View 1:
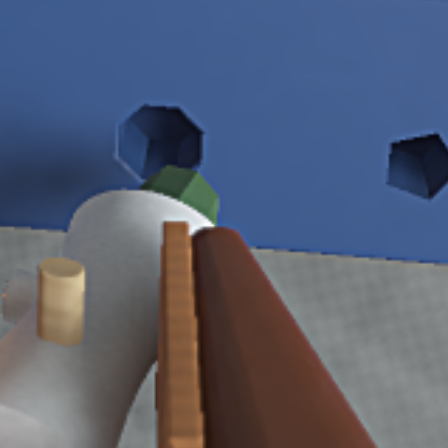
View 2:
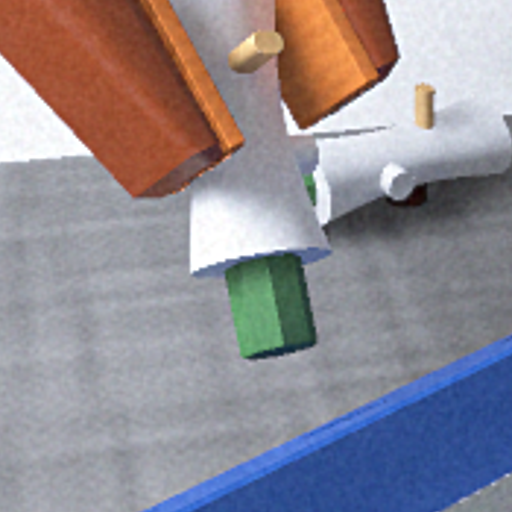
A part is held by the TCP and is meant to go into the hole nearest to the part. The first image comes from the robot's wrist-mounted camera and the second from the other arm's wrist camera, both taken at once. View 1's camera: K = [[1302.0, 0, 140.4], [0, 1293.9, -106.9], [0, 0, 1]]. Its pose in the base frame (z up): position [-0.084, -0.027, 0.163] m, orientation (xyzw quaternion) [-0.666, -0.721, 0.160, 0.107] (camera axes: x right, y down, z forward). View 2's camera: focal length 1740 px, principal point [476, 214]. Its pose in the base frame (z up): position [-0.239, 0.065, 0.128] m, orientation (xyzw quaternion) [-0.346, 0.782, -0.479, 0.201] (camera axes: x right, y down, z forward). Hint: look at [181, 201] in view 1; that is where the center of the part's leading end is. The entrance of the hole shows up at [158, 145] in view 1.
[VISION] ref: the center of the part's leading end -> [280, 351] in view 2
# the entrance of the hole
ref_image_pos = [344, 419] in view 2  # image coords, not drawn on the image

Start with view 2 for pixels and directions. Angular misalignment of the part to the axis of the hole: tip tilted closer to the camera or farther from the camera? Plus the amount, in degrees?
Closer, 7°
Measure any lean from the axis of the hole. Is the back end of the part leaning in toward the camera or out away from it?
away
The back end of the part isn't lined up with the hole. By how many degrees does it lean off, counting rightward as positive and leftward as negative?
+12°
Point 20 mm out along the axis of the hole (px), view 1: [140, 240]
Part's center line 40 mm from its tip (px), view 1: [18, 442]
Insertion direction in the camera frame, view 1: [0.10, -0.28, 0.95]
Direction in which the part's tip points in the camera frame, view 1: [0.34, -0.25, 0.91]
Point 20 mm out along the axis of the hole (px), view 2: [271, 254]
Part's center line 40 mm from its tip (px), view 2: [212, 11]
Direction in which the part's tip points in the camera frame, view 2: [0.21, 0.96, -0.18]
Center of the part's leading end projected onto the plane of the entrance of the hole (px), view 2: [315, 432]
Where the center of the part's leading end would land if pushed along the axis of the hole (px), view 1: [187, 157]
